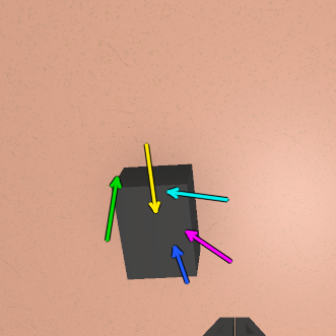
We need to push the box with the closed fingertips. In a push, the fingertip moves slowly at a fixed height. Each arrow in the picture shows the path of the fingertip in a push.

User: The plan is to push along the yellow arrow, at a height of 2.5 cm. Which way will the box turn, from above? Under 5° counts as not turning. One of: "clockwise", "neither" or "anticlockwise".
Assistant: neither
